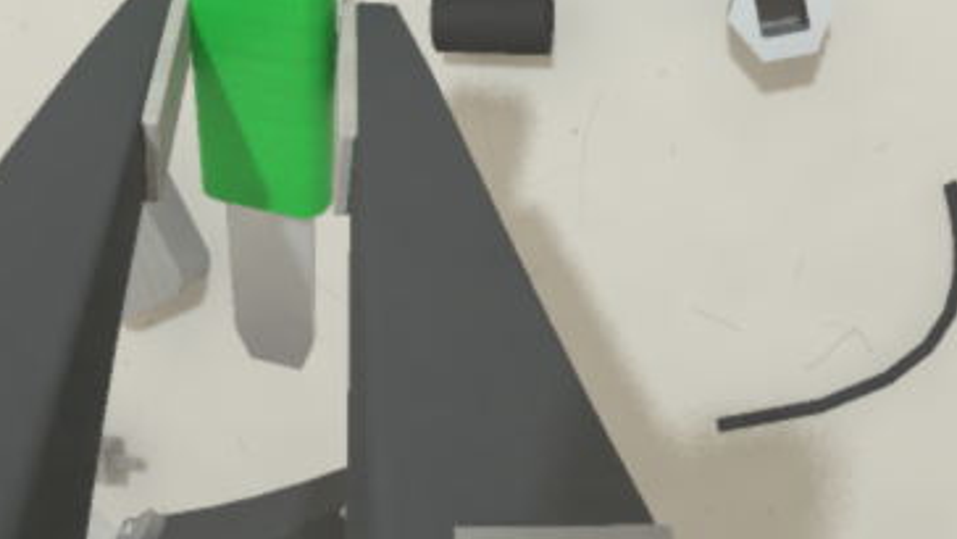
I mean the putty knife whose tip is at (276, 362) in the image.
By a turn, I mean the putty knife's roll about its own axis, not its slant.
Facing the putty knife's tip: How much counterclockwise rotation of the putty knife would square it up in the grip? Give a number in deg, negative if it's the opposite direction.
-17.0

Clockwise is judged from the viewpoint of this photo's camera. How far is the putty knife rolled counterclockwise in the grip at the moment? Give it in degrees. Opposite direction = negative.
-17.0
